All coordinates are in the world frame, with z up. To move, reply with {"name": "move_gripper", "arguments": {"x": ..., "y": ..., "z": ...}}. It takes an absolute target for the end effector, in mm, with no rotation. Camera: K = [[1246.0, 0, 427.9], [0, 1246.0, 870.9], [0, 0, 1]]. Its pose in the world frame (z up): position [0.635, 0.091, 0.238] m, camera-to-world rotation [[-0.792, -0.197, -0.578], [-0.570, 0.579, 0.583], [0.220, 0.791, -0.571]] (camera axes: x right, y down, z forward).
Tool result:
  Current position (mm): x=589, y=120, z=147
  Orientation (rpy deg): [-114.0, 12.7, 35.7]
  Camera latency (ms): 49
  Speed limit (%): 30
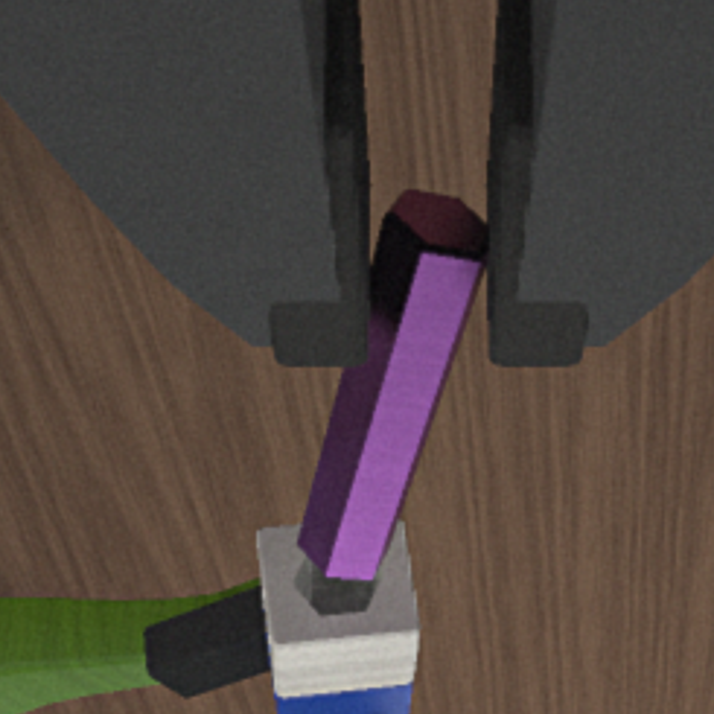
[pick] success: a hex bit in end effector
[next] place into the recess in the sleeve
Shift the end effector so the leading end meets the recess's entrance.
{"name": "move_gripper", "arguments": {"x": 584, "y": 126, "z": 141}}
